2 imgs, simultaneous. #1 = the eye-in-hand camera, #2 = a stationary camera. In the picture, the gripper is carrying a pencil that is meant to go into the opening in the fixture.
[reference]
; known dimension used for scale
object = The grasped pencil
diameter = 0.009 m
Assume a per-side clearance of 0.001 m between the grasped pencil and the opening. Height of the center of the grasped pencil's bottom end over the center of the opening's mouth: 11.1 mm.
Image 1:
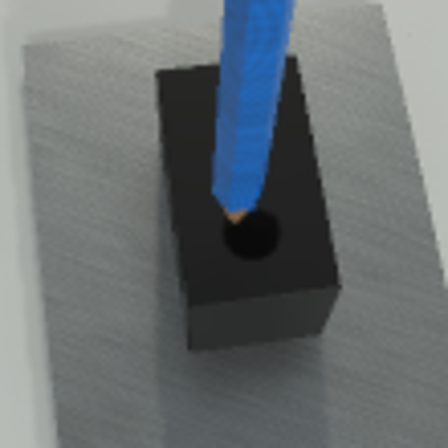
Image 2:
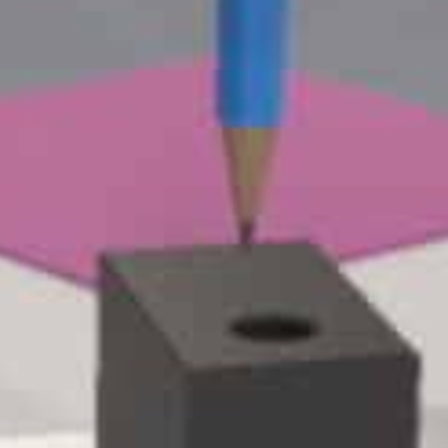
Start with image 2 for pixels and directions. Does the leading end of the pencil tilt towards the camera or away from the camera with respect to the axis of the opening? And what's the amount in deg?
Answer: Away, 1°
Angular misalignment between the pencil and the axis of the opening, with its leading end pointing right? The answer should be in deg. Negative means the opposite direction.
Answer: 0
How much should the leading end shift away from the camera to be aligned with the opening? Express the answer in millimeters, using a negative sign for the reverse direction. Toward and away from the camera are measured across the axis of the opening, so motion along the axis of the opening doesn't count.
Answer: 2
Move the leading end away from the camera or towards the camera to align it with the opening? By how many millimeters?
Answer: Away, 2 mm
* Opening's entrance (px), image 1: (252, 232)
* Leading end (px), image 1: (233, 222)
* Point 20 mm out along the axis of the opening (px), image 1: (257, 196)
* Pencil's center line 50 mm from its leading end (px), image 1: (247, 112)
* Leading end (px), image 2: (245, 251)
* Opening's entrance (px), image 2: (273, 328)
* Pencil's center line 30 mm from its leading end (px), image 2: (251, 24)
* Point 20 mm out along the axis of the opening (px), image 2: (277, 180)
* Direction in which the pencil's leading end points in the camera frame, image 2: [-0.06, 0.96, 0.26]
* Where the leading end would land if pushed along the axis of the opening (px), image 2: (244, 333)
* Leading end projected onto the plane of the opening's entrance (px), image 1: (231, 241)
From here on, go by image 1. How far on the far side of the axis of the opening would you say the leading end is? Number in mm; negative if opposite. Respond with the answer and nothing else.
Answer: -3
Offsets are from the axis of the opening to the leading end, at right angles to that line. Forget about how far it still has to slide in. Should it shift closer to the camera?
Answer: No
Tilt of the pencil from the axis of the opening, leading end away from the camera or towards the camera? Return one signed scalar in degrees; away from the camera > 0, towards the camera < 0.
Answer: 1
